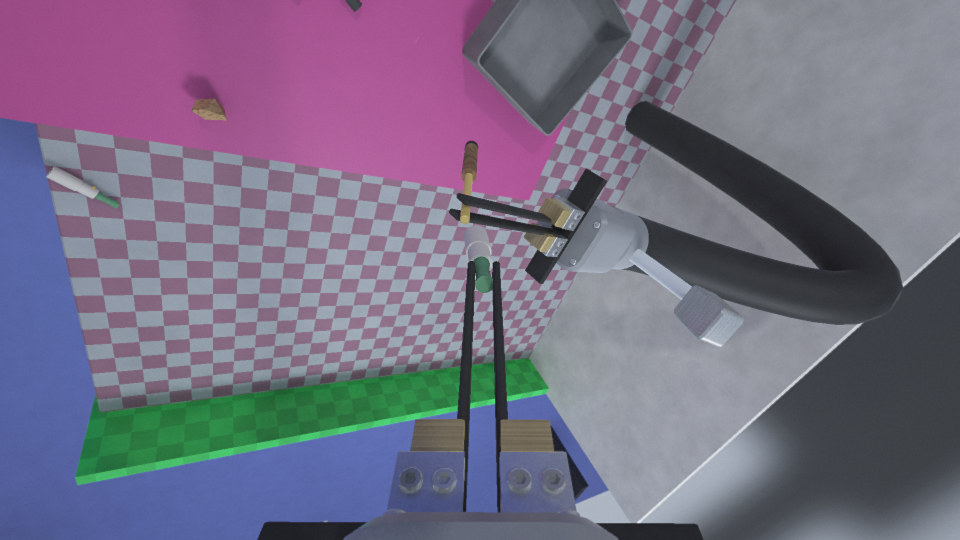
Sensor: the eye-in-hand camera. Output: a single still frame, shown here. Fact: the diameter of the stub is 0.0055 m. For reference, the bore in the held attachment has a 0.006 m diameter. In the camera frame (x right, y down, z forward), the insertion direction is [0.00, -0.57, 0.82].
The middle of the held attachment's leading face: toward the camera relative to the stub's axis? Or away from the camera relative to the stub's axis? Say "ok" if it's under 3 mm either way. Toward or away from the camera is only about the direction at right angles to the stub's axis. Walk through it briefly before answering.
Leading end at [475, 236], stub at [464, 220]
Gap along the axis ≈ 3.6 mm
Pushed straight on, it lands at [475, 233]
Its miss has a component of 11.9 px away from the camera
Scale that way ≈ 1.56 px/mm
Offset = 11.9 / 1.56 = 7.6 mm
=> Away
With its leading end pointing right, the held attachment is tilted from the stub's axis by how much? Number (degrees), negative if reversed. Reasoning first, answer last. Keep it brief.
Leading end at [475, 236]
50 mm back along its center line: [483, 275]
If it were straight, that would be at [473, 287]
The difference has a component of 8.7 px right
At about 2.15 px/mm, that's 8.7 / 2.15 = 4.0 mm
Its rear end leans asin(4.0 / 50) = 5° that way, so its leading end points left
=> -5
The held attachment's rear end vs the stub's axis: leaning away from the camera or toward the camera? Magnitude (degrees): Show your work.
Leading end at [475, 236]
50 mm back along its center line: [483, 275]
If it were straight, that would be at [473, 287]
The difference has a component of 12.1 px toward the camera
At about 1.76 px/mm, that's 12.1 / 1.76 = 6.9 mm
Its rear end leans asin(6.9 / 50) = 8° that way, so its leading end points away from the camera
=> Toward, 8°
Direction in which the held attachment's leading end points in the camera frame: [-0.09, -0.45, 0.89]
